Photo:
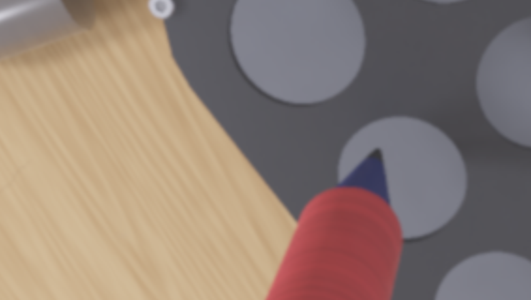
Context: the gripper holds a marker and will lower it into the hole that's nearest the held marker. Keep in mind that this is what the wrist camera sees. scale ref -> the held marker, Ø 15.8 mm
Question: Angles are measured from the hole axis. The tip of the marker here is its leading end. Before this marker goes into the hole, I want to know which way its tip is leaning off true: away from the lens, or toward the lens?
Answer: Toward the lens

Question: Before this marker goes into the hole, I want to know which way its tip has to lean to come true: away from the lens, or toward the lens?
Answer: Away from the lens

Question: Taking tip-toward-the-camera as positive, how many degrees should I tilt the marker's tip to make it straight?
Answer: -4 degrees

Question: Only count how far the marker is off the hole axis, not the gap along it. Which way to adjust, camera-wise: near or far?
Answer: Far.

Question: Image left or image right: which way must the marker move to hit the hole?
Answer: Image right

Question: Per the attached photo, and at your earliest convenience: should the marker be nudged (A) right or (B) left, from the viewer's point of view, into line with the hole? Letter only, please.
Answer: A

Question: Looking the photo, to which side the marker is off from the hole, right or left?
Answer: Left
